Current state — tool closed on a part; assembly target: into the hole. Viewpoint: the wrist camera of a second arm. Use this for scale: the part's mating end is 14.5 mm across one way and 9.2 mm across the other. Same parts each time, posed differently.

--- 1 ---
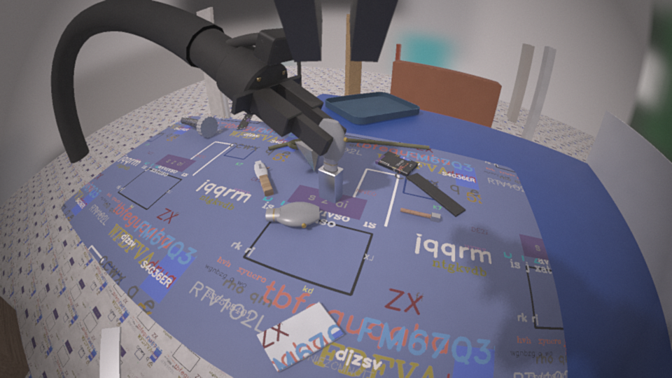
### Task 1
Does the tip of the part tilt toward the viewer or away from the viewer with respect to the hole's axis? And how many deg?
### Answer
0°

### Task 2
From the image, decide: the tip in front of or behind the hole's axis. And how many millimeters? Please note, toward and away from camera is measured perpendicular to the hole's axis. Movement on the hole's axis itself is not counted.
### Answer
0 mm

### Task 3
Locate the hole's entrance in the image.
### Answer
(330, 168)

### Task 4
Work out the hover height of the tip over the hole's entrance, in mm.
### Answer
0

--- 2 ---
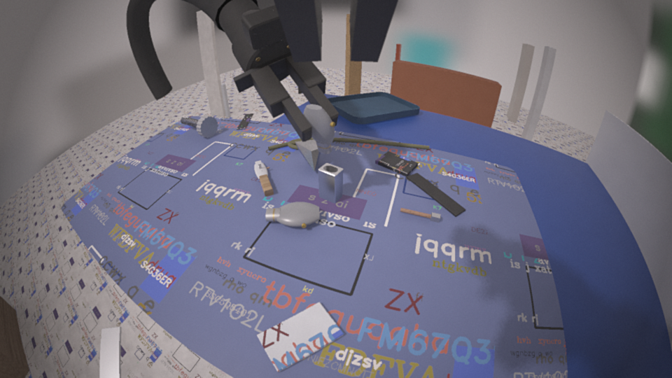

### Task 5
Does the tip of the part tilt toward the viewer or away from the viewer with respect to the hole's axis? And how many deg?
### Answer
15° away

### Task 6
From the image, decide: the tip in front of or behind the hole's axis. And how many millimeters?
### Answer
6 mm behind

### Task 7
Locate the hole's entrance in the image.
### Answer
(330, 168)

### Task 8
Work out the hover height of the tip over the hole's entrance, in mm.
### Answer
18

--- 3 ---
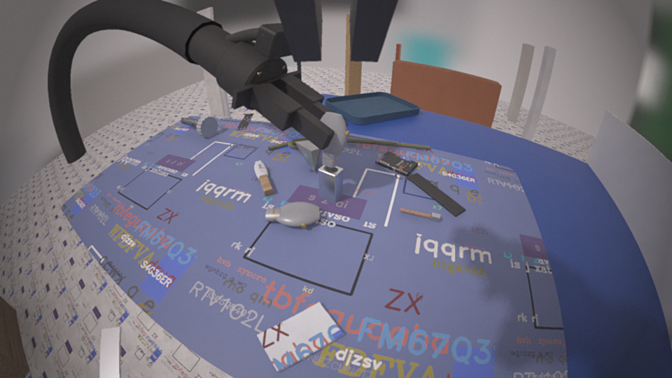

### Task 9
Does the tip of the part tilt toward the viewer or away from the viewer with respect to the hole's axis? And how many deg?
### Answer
7° toward

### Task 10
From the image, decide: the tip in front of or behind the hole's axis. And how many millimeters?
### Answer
1 mm in front

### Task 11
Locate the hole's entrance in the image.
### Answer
(330, 168)

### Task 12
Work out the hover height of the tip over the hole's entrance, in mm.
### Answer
6

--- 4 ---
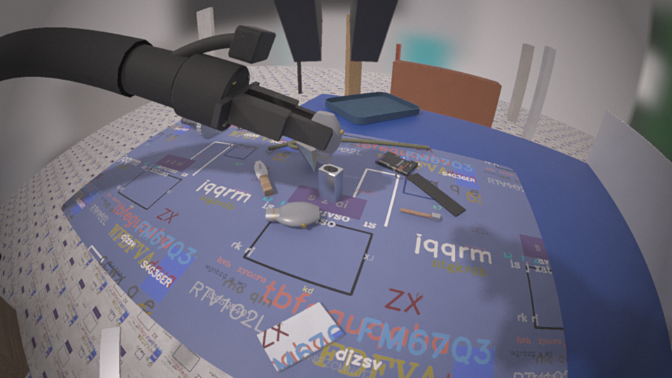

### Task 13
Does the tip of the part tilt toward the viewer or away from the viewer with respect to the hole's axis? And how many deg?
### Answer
4° away

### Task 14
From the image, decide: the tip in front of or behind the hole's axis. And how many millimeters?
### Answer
1 mm behind

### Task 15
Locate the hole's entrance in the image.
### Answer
(330, 168)

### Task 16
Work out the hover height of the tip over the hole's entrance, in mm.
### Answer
9

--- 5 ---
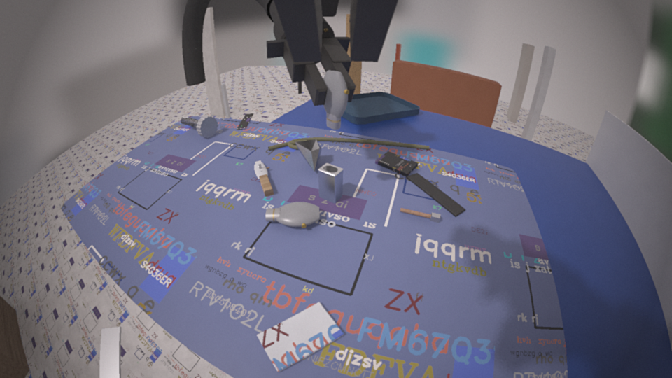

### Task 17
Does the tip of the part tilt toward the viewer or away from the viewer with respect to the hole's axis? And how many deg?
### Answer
0°

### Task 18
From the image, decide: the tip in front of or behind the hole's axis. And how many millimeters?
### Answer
4 mm behind

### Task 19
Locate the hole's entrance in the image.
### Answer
(330, 168)

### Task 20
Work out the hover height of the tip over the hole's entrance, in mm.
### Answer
44

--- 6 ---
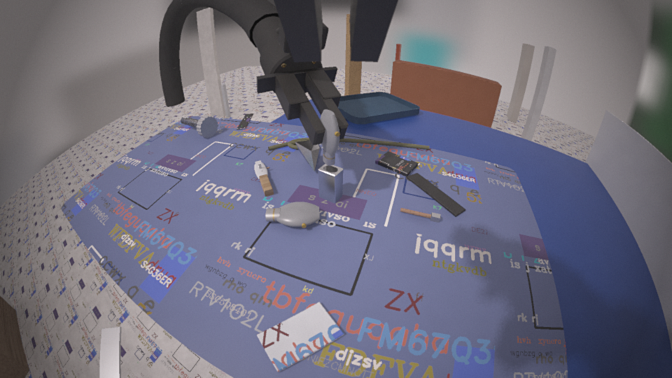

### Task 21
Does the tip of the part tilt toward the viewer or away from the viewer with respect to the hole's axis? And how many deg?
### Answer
0°

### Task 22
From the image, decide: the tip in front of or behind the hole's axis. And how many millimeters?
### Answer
1 mm in front

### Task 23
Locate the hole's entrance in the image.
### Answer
(330, 168)

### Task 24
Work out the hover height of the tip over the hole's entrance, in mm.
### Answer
9

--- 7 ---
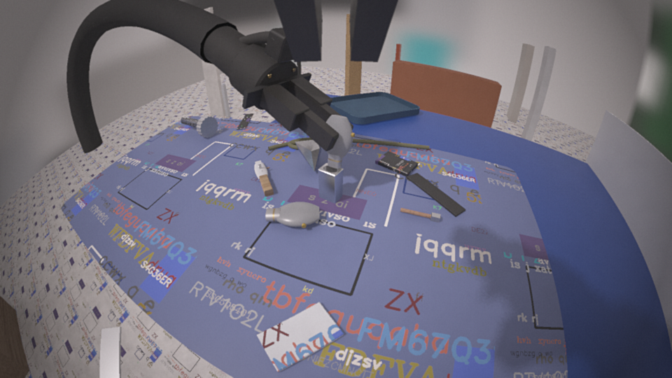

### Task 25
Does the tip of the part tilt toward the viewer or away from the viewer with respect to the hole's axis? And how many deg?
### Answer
8° toward

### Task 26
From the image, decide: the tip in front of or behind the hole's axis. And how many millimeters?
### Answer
4 mm behind

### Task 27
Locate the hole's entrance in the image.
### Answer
(330, 168)

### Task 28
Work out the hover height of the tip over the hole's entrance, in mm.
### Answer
1
